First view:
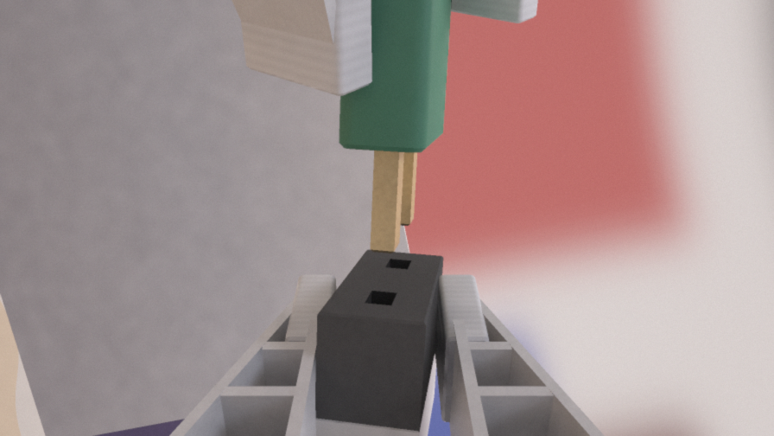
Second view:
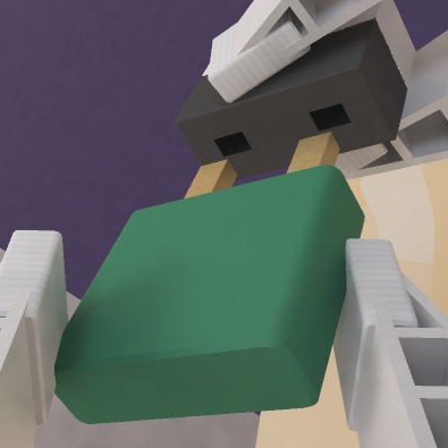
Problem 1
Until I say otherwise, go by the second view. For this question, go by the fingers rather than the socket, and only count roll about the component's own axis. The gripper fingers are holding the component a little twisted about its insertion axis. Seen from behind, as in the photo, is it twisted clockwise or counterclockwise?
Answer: Counterclockwise
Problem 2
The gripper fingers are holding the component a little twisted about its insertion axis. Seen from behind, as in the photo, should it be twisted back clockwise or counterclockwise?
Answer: Clockwise
